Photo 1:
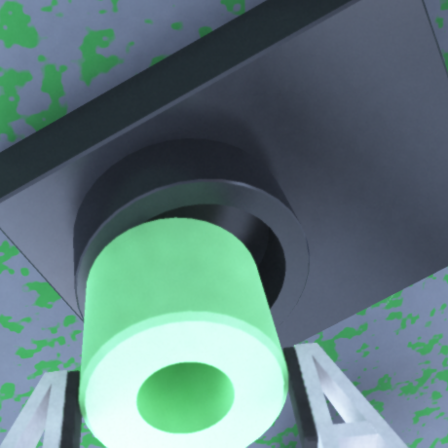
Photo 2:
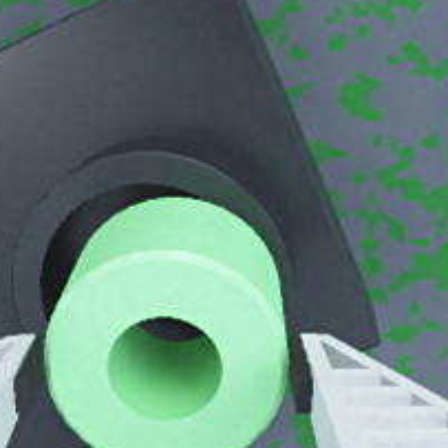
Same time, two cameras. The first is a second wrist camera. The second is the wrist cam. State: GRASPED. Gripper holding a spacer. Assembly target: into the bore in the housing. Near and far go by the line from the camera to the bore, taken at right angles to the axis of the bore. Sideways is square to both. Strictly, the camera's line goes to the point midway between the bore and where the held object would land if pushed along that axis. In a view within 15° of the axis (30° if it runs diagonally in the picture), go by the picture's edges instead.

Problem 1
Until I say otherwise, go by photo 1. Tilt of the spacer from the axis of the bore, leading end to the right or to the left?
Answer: Right

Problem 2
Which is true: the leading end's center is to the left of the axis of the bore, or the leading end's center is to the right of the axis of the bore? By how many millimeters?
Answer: Left, 5.1 mm

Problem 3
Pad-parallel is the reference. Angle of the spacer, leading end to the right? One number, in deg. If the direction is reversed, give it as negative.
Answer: -2

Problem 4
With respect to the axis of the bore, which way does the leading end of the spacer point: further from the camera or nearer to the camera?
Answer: Further
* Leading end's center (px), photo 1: (173,291)
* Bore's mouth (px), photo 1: (195,282)
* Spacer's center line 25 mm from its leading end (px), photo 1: (183,380)
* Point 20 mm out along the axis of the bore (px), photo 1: (214,350)
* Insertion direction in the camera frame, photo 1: [-0.18, -0.48, 0.86]
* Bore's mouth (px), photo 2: (148,293)
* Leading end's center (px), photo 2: (176,297)
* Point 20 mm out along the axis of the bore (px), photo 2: (128,332)
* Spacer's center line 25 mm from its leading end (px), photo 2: (166,357)
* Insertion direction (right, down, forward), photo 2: [0.11, -0.38, 0.92]
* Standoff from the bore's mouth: 1.8 mm
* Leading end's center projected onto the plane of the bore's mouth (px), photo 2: (177,294)
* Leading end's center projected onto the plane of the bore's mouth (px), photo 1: (172,285)

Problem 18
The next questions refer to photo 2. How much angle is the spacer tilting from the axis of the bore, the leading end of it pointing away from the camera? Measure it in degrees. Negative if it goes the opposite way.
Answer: -1

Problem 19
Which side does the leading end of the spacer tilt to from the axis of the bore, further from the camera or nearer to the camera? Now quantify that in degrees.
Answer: Nearer, 1°

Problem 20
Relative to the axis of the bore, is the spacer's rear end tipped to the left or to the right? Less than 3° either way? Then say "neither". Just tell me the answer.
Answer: Right
